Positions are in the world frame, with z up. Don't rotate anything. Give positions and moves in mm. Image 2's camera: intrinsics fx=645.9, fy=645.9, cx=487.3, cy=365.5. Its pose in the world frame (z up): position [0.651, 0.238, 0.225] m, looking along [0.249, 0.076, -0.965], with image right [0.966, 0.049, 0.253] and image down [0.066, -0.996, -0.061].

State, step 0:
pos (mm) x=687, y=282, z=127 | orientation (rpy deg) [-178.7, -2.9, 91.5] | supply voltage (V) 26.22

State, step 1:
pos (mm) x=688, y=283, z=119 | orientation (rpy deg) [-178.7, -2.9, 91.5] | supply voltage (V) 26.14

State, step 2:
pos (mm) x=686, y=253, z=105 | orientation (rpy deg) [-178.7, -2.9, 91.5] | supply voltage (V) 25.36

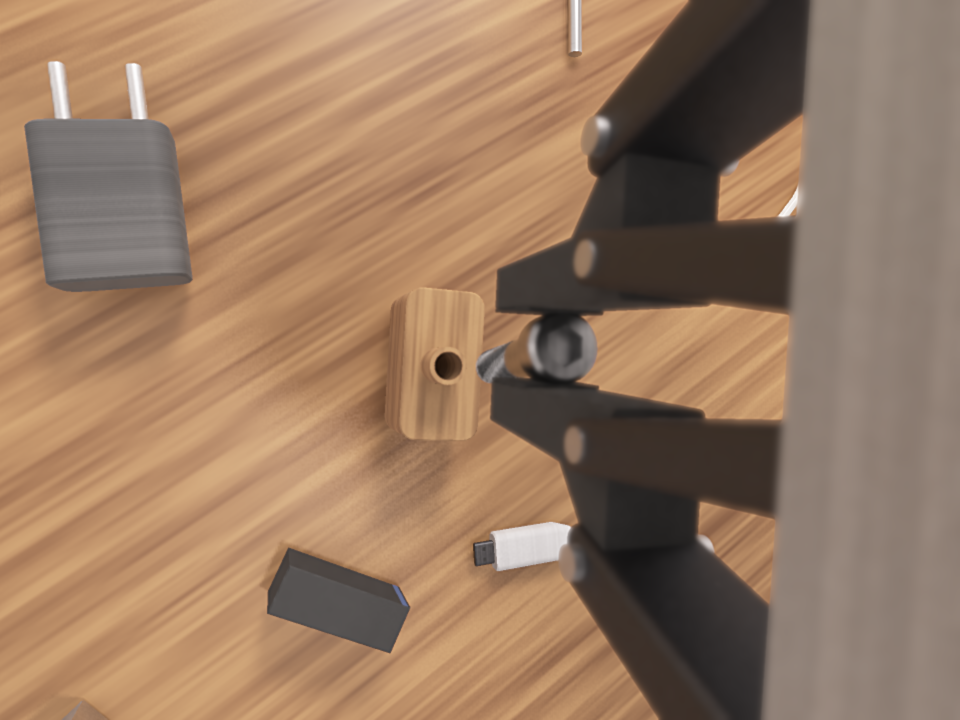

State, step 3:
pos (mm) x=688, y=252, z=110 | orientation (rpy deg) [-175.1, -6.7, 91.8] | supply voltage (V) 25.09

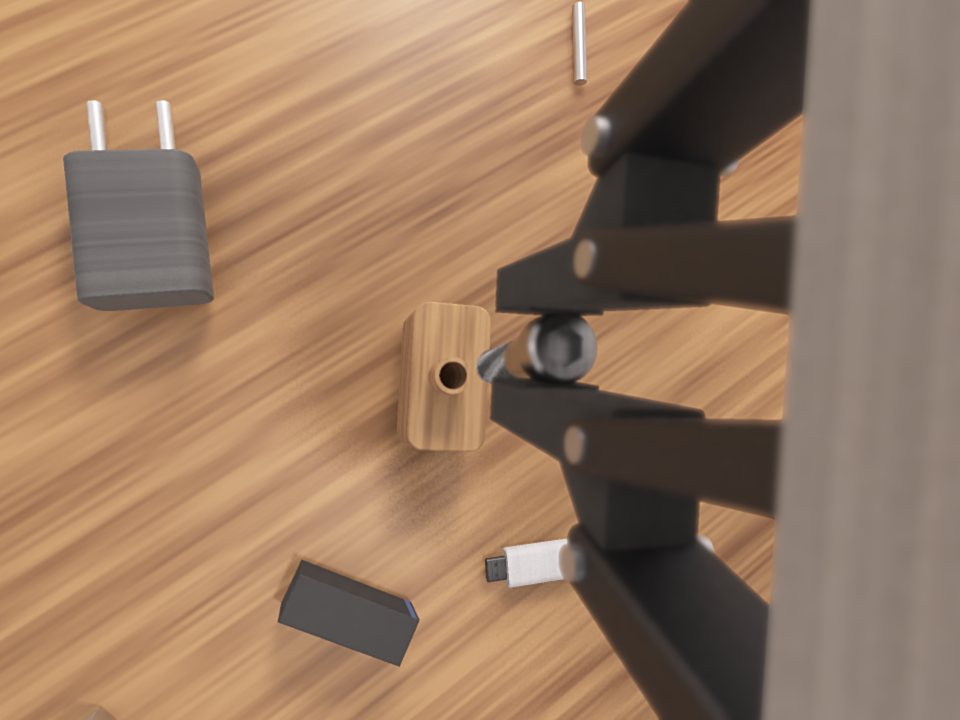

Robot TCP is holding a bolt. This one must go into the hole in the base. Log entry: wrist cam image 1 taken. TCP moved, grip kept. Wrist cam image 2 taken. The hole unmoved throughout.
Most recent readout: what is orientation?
[-175.1, -6.7, 91.8]
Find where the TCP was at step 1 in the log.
x=688, y=283, z=119
